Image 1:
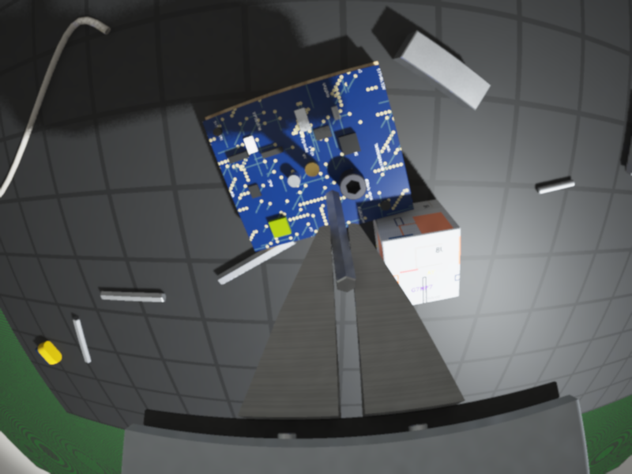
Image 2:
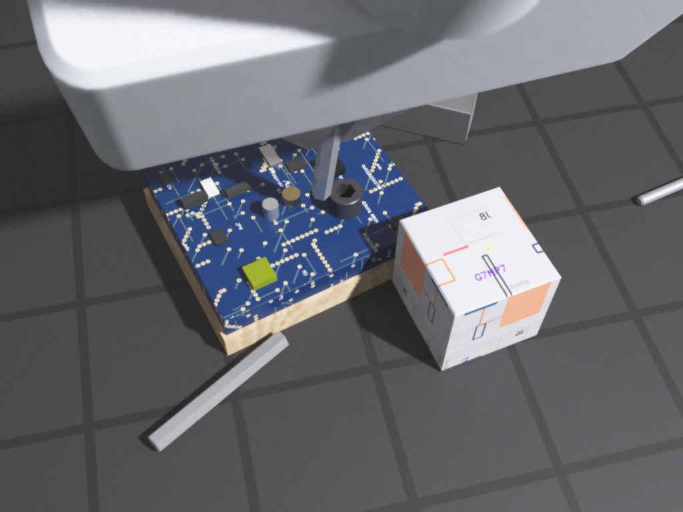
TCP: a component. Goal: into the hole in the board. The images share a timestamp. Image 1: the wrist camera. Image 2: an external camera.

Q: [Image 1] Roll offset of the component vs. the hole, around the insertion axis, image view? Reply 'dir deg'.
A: cw 11
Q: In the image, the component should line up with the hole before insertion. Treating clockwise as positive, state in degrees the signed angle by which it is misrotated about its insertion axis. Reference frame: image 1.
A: +11°
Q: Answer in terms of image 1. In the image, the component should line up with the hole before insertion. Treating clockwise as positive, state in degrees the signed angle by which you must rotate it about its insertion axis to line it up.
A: -11°
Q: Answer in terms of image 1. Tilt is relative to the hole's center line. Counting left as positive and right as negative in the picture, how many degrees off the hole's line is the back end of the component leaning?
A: -2°
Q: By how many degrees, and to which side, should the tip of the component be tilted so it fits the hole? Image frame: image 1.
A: 2° to the right
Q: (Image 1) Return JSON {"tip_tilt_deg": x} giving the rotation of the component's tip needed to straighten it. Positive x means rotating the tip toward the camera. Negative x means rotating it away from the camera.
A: {"tip_tilt_deg": -9}
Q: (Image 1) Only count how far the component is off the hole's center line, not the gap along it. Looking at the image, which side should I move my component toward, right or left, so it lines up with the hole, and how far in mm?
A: Right, 10.3 mm
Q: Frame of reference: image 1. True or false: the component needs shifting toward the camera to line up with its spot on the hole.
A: True
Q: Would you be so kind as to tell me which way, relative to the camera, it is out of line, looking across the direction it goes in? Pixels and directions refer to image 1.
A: Away from the camera
